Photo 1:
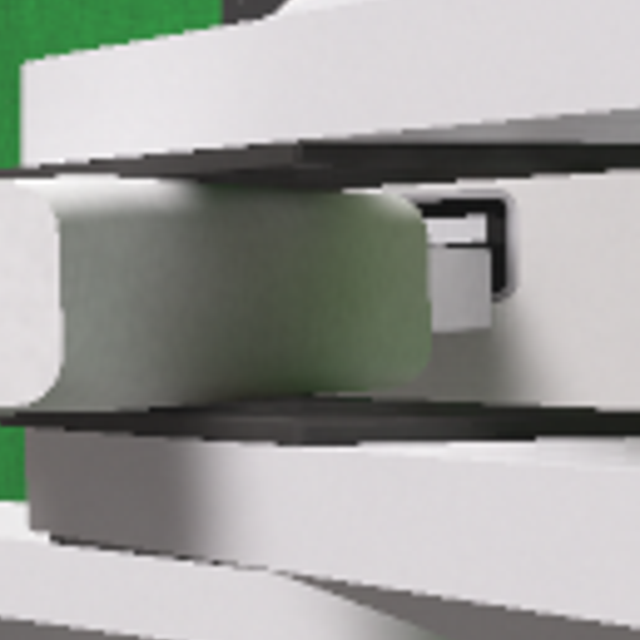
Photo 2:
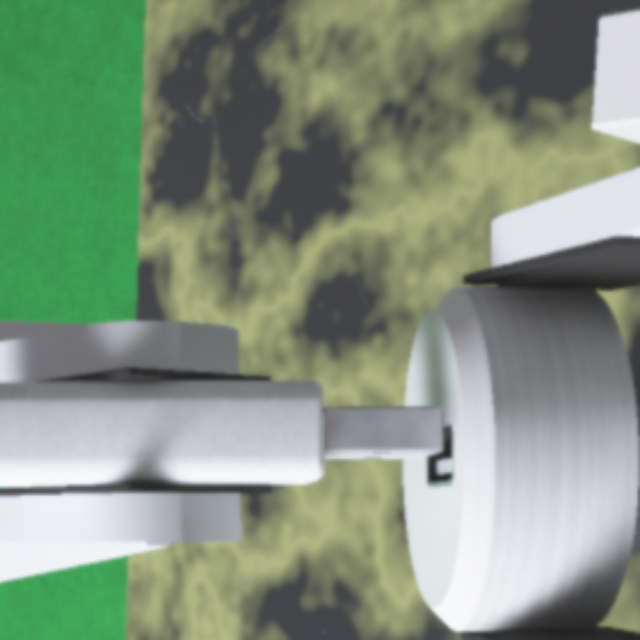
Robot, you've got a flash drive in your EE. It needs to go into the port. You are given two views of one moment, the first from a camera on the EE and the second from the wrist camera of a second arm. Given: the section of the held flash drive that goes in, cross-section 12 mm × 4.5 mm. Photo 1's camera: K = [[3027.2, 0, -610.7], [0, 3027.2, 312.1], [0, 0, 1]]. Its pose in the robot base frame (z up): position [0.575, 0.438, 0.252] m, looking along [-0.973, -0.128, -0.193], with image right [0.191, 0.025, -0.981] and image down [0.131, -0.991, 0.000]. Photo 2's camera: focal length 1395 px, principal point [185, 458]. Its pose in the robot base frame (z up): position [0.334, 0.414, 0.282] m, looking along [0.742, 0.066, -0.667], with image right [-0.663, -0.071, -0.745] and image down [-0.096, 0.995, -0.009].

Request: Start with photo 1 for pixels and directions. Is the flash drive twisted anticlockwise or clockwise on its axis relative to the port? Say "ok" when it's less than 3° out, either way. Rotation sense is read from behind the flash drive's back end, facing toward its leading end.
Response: ok
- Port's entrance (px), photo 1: [392, 247]
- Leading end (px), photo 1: [382, 293]
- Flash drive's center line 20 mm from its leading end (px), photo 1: [233, 294]
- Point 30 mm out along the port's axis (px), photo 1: [159, 242]
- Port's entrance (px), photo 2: [439, 457]
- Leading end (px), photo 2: [431, 433]
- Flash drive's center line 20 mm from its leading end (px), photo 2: [238, 434]
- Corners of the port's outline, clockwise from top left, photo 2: [427, 436], [452, 429], [453, 480], [427, 483]
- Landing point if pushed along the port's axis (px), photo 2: [439, 433]
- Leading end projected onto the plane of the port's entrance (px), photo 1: [387, 293]
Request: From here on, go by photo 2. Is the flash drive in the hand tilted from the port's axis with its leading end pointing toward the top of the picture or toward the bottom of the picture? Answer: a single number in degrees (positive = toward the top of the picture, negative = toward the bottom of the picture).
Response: 0
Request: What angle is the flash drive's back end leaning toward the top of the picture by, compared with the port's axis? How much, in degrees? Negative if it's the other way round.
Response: 0
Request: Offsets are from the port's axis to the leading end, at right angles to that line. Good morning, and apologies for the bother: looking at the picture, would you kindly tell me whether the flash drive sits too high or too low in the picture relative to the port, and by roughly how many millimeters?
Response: Too high, by 2.5 mm
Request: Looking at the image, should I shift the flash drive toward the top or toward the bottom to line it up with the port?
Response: Shift it toward the bottom of the image.
